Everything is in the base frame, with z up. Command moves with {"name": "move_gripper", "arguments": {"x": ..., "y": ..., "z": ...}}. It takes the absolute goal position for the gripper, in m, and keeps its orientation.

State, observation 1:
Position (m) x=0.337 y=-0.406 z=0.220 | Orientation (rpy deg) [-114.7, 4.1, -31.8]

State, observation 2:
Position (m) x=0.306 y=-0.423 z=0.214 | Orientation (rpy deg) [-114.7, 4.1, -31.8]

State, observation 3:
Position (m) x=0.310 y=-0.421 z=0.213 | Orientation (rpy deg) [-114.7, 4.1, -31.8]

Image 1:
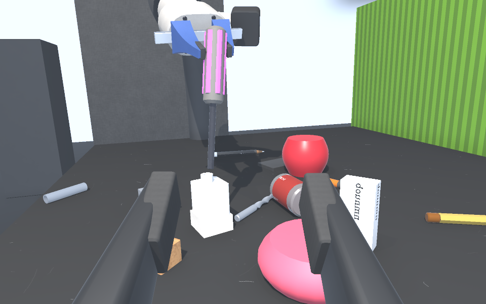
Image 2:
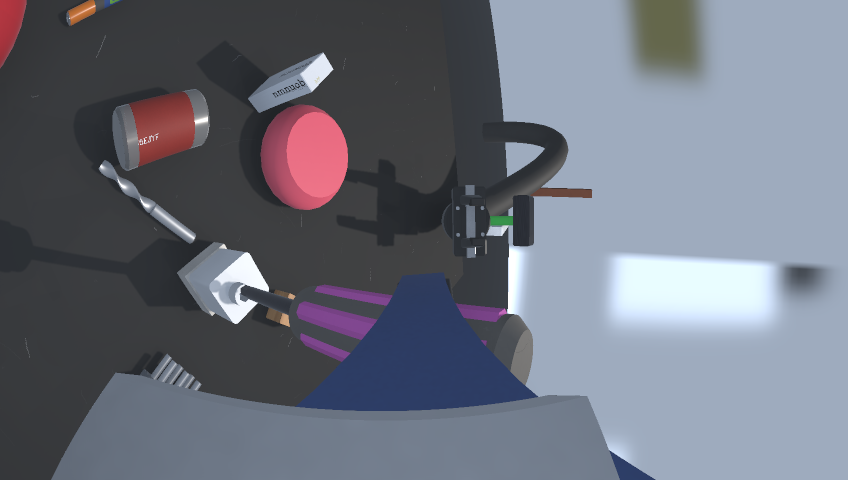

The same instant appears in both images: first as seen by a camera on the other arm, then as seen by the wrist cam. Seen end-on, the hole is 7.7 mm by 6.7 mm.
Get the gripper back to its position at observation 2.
{"name": "move_gripper", "arguments": {"x": 0.306, "y": -0.423, "z": 0.214}}
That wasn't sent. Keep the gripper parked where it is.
{"name": "move_gripper", "arguments": {"x": 0.310, "y": -0.421, "z": 0.213}}
